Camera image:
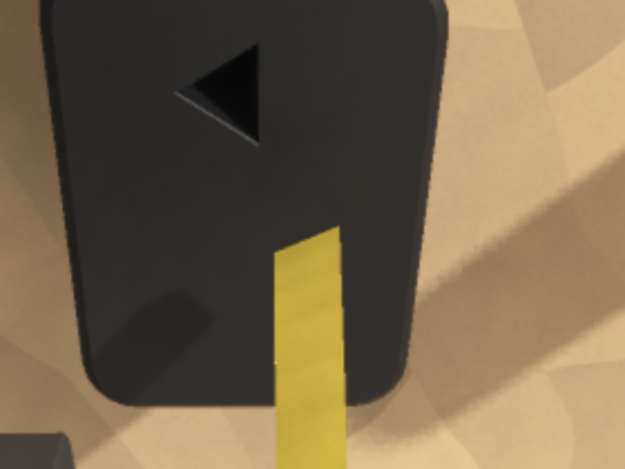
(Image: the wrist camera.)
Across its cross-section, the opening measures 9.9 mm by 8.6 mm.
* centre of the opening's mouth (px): [231, 94]
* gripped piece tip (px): [316, 250]
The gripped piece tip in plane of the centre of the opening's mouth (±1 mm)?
no
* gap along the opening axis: 11 mm
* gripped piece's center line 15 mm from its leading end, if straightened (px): [329, 318]
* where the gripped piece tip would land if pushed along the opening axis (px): [308, 207]
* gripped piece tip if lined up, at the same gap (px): [234, 133]
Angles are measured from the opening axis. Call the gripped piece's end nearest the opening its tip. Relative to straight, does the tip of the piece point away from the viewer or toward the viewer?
toward
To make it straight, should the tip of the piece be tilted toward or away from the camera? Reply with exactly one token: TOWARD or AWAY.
AWAY
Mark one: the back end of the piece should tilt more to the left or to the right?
right
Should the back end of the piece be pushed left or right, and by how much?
Right, 6°
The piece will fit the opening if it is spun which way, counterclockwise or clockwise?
clockwise
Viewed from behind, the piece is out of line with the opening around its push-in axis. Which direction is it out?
Counterclockwise
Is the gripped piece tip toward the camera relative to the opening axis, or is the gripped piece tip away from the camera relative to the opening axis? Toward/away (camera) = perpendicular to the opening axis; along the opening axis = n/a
away
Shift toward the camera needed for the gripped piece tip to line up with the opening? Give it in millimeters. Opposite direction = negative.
13
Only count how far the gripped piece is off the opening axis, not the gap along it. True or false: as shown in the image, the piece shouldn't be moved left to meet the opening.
False
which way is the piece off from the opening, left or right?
right
